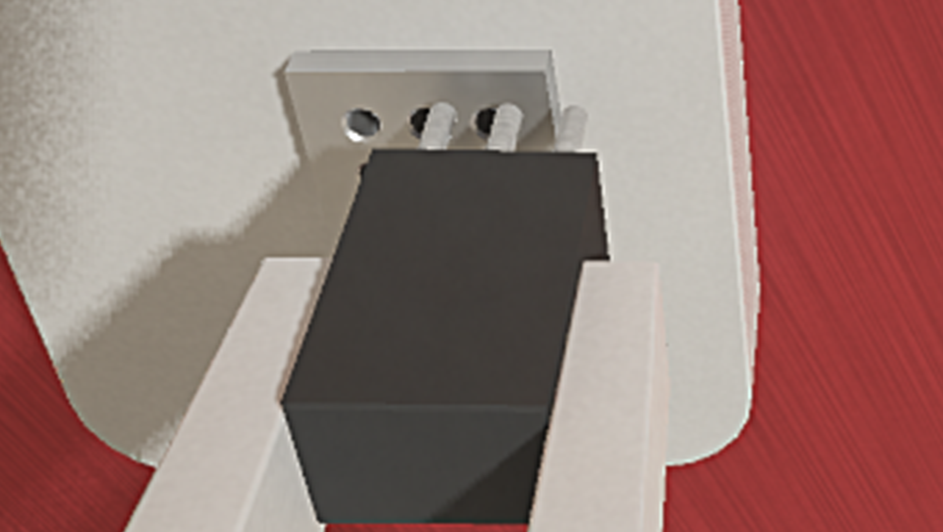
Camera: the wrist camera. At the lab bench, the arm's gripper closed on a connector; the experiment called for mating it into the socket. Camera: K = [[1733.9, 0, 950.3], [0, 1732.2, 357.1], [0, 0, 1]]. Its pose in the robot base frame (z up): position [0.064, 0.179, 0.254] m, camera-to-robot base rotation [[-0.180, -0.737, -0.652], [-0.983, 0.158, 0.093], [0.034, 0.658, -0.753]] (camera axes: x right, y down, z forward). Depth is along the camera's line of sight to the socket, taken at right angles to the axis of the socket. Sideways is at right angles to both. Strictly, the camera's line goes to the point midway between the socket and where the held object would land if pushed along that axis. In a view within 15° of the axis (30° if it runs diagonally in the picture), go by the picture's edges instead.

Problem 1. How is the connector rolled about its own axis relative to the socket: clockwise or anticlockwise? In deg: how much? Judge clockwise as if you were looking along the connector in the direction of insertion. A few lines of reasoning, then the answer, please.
Across its leading end, its midline runs from (439, 139) to (587, 142)
Matched to the socket, that would run from (439, 141) to (587, 140)
So it's rolled about 2° clockwise
Final answer: 2° clockwise
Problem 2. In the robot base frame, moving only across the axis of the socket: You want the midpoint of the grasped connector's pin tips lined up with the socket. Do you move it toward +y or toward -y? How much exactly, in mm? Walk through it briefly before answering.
Move to the right ≈ -5.7 mm, along [-0.56, -0.83, 0.00]
Move away from the viewer ≈ 5.0 mm, along [-0.83, 0.56, 0.00]
y: -5.7 × -0.83 + 5.0 × 0.56 = 7.5 mm
Final answer: 7.5 mm +y
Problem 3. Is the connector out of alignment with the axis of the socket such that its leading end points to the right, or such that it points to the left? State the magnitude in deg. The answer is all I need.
0°
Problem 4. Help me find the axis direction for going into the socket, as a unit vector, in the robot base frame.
[0.00, 0.00, -1.00]
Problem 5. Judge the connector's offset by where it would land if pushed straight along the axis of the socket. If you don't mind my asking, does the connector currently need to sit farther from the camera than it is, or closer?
farther
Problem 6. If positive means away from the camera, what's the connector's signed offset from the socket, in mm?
-5.0 mm
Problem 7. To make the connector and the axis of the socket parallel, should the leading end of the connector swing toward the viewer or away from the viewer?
Away
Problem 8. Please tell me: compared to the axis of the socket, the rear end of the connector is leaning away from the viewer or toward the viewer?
Away
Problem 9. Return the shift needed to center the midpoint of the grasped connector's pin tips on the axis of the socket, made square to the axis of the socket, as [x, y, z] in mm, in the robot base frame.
[-0.9, 7.5, 0.0]
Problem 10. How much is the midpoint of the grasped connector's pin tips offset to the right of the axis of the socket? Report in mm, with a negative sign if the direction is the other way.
5.7
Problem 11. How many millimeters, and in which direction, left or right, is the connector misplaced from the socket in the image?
5.7 mm, right
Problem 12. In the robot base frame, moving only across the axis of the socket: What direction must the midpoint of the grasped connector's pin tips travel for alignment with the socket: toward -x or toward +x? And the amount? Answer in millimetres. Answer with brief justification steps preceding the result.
Move to the right ≈ -5.7 mm, along [-0.56, -0.83, 0.00]
Move away from the viewer ≈ 5.0 mm, along [-0.83, 0.56, 0.00]
x: -5.7 × -0.56 + 5.0 × -0.83 = -1.0 mm
Final answer: 1.0 mm -x
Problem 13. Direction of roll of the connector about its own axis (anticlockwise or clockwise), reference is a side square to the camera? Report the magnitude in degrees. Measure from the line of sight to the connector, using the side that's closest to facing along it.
19° anticlockwise
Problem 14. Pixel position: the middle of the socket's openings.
(432, 151)
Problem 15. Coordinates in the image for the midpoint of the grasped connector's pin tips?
(513, 141)
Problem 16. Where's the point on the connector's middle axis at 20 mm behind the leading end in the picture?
(469, 309)
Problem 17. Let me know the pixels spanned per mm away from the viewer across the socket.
9.9
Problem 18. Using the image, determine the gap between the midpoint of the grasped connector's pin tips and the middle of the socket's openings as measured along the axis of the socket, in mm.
2.1
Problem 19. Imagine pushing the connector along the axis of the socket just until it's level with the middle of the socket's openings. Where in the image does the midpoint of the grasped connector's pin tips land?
(517, 126)
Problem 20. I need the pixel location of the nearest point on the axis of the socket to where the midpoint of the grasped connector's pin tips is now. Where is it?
(427, 166)
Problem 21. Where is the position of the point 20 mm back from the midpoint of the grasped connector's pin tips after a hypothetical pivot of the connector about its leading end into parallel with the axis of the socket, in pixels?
(469, 301)
